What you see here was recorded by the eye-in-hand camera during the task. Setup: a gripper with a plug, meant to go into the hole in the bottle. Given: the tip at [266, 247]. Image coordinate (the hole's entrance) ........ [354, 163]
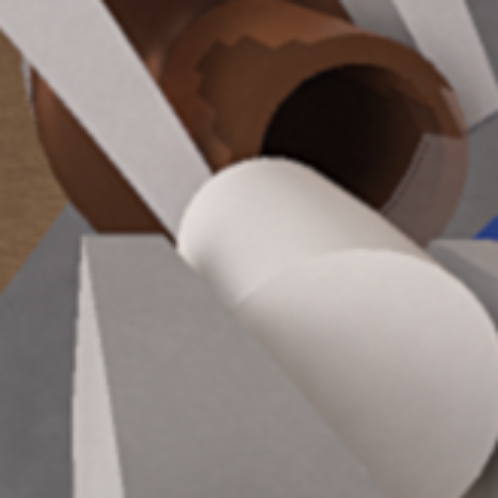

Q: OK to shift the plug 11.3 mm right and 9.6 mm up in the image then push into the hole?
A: Not yet. Swing the plug's rear end 7° right and 3° down in the image, pivoting on its tip. Then make that move, and push it straight in.

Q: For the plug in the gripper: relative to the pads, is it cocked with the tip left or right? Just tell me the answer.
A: right
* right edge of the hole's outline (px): [443, 169]
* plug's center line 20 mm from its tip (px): [297, 303]
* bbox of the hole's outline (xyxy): [257, 63, 444, 259]
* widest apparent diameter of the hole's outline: 200 px
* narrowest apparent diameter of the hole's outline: 183 px
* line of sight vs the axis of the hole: 25°
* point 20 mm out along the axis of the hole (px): [419, 213]
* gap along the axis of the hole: 4.2 mm
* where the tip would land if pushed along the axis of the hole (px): [257, 236]
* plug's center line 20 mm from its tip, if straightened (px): [318, 314]
